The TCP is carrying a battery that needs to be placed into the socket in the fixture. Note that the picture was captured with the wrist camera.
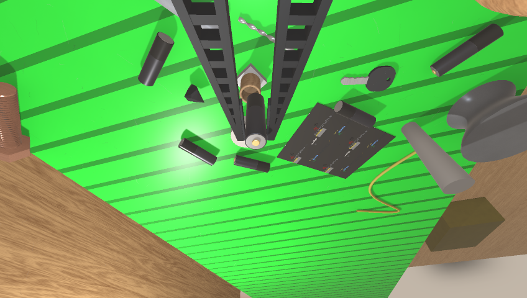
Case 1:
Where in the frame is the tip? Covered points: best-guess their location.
[255, 100]
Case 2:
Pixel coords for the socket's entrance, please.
[250, 94]
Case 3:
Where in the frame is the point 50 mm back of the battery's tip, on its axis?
[255, 142]
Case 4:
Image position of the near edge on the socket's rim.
[250, 86]
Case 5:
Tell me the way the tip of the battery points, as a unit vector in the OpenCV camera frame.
[-0.03, -0.70, 0.71]
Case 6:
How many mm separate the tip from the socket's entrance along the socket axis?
22.4 mm
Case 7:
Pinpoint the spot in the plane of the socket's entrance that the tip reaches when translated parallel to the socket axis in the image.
[255, 87]
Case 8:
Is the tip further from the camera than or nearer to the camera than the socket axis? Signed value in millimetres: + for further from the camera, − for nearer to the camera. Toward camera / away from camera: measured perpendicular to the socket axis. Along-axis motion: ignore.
-7.8
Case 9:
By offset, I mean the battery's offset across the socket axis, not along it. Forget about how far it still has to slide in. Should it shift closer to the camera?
No
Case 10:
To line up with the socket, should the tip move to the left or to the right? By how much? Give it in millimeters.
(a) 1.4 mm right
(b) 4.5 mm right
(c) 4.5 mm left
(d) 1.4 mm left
c
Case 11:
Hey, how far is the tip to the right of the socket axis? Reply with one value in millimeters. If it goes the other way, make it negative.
+4.5
